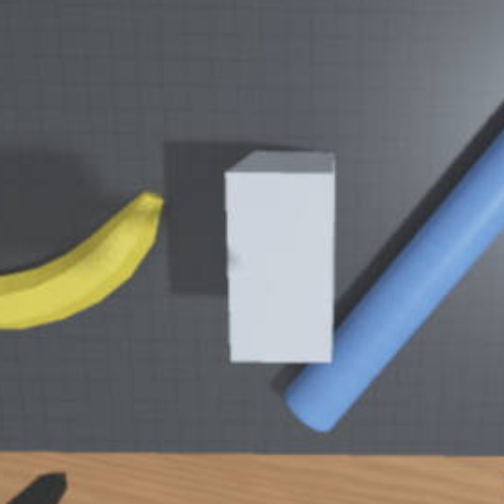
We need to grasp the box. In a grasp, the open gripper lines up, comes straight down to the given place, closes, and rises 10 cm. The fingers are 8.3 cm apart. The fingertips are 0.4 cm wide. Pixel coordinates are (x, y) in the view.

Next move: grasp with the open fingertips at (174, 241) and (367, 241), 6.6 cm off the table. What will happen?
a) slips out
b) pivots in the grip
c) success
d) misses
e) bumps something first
c
